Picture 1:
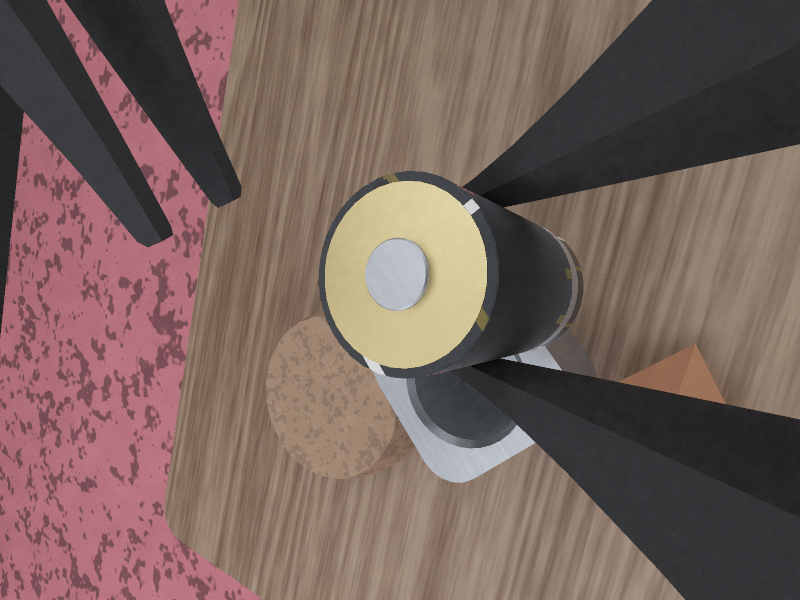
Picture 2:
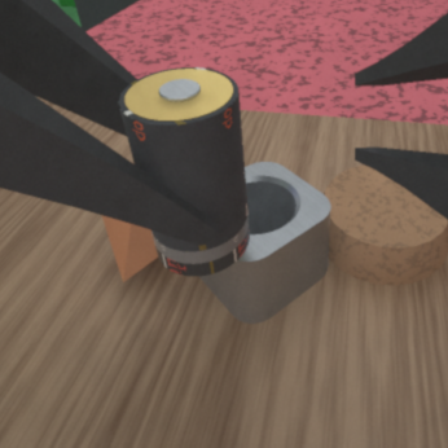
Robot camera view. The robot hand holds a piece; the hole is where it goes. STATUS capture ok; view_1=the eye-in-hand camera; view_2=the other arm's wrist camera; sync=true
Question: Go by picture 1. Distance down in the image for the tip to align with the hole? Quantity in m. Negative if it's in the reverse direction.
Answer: 0.0214
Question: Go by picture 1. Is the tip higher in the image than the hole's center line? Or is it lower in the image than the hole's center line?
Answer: higher
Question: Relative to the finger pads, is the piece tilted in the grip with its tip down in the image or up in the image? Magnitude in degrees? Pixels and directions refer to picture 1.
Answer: down, 2°
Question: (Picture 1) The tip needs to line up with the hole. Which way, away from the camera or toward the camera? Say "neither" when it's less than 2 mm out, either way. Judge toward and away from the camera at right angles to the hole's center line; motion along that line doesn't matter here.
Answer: away
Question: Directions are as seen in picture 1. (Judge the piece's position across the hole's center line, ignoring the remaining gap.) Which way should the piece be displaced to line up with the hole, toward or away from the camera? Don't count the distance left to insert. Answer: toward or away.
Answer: away
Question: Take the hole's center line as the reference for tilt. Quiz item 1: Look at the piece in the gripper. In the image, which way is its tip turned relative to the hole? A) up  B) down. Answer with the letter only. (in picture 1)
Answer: B
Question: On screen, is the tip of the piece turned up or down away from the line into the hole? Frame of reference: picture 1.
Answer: down
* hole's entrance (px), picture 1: (463, 383)
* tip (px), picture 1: (517, 287)
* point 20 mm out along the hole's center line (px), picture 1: (433, 396)
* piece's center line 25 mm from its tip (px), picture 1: (482, 283)
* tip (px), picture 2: (204, 239)
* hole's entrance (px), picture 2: (256, 202)
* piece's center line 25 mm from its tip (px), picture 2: (195, 187)
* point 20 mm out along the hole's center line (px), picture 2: (254, 165)
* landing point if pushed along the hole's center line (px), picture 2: (206, 255)
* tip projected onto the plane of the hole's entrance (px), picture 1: (527, 287)
